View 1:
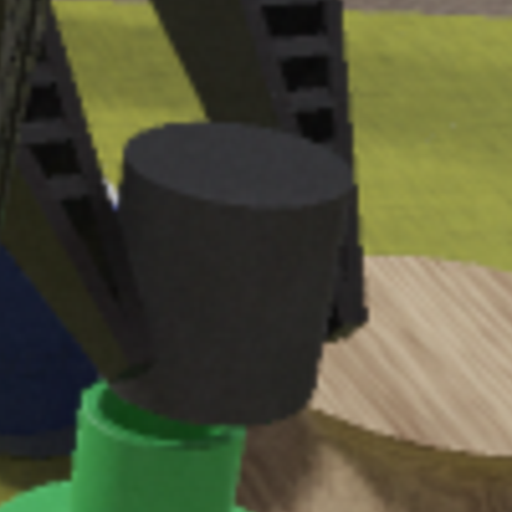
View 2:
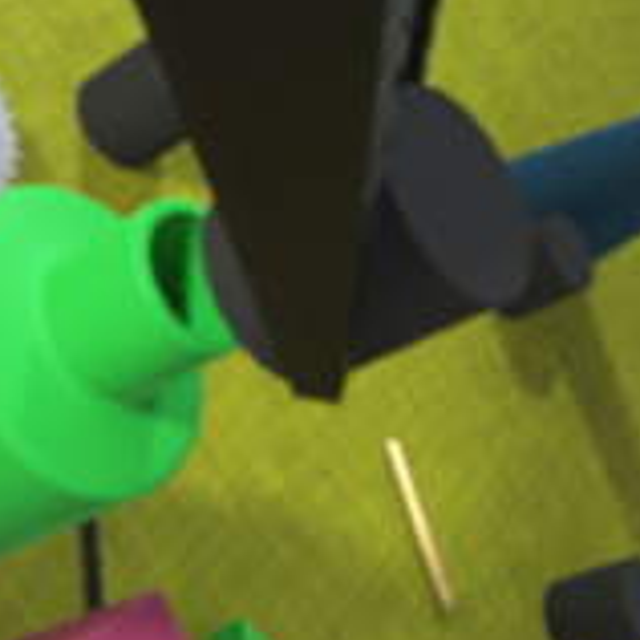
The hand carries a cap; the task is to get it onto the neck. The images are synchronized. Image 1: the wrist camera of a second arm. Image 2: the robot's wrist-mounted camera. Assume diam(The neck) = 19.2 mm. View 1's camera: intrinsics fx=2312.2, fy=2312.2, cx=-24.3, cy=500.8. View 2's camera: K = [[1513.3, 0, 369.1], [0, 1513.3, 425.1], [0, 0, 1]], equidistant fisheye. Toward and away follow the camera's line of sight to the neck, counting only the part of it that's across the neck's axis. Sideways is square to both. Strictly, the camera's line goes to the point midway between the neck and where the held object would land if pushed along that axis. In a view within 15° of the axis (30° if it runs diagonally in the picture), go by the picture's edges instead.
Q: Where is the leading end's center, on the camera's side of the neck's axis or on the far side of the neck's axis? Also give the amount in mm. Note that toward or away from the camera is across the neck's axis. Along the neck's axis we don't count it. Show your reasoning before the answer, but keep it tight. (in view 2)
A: View 2: leading end at (279, 283), neck at (200, 274)
View 1: leading end at (205, 377), neck at (164, 408)
Let g be the gap along the axis, d the offset away from view 2's camera, and s the offset downward in view 2
s ≈ 5.1 mm
In view 2 it looks 7.2 mm out along the axis: 0.78 g + 0.62 d - 0.01 s = 7.2
In view 1 it looks 4.0 mm across the axis (right is positive): 0.98 d + 0.18 s = 4.0
Solving: g = 6.8 mm, d = 3.1 mm
Answer: 3.1 mm to the far side
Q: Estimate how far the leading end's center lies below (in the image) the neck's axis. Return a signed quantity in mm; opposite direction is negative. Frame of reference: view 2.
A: 5.1
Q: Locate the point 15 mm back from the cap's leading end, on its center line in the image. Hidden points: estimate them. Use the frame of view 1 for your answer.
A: (224, 253)
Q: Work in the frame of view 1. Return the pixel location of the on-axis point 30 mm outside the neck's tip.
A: (200, 164)
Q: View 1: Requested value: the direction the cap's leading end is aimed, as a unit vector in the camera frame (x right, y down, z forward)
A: [-0.09, 0.87, 0.49]
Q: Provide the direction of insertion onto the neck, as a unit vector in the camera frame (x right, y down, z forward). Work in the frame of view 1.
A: [-0.09, 0.87, 0.49]
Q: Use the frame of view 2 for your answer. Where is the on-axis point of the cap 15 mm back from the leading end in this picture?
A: (381, 231)
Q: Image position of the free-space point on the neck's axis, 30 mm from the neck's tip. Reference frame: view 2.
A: (405, 163)
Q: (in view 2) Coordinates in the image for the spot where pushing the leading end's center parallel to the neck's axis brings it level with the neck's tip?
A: (236, 305)
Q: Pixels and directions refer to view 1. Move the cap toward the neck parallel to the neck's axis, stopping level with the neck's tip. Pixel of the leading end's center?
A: (196, 431)
